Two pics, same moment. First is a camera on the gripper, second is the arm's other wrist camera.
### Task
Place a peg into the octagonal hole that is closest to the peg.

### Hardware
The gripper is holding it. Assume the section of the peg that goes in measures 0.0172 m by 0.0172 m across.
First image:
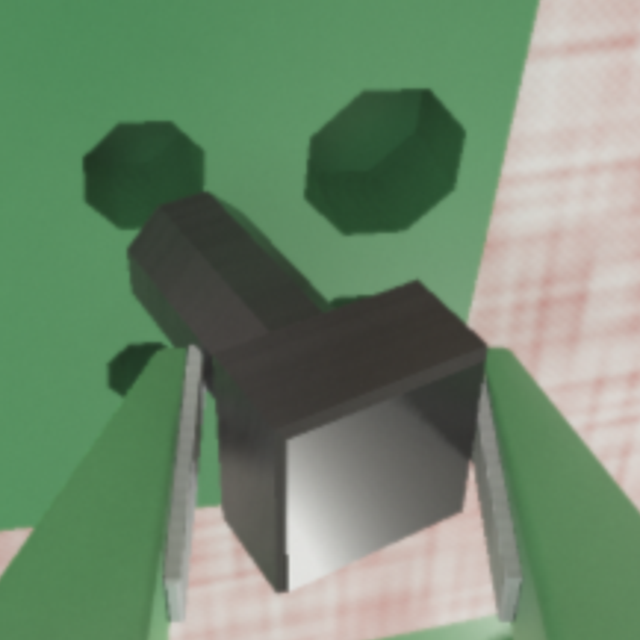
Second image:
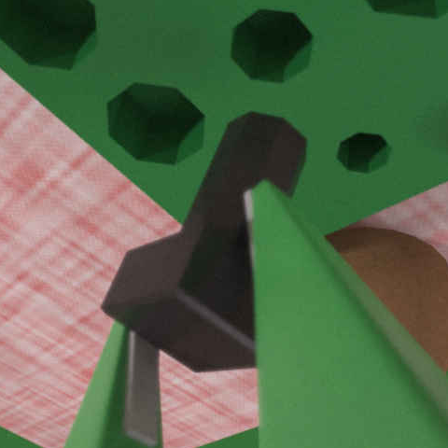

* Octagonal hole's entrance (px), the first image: (144, 177)
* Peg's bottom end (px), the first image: (187, 251)
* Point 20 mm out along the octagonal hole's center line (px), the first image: (165, 248)
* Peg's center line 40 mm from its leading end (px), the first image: (342, 431)
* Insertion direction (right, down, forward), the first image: [-0.23, -0.65, 0.72]
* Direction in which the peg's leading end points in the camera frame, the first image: [-0.49, -0.59, 0.64]
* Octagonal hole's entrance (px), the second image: (271, 47)
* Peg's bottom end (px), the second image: (267, 141)
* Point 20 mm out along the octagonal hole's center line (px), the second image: (263, 99)
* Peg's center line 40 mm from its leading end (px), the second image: (203, 299)
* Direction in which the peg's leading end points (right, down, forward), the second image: [0.37, -0.83, 0.42]
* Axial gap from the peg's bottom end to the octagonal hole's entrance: 28.4 mm
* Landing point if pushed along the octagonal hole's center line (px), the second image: (278, 65)
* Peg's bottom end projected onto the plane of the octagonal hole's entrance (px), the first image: (155, 149)
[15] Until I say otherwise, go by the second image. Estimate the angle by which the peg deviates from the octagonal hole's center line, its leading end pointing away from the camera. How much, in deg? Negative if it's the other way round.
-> -12
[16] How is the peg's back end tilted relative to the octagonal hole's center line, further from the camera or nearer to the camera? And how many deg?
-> Further, 12°
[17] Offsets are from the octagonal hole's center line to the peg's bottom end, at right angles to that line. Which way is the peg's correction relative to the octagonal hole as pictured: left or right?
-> Left
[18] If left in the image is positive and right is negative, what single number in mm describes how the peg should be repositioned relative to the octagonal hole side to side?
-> +2.3 mm
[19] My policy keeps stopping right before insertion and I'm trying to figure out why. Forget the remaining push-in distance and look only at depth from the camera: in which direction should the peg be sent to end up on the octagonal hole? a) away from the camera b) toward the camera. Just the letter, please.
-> b
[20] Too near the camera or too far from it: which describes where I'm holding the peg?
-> Too far from it.
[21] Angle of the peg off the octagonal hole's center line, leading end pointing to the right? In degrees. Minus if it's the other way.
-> 11
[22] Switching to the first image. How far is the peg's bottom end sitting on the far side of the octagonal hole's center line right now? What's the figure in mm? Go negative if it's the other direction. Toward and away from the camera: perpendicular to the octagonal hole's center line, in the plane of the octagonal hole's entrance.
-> -4.2
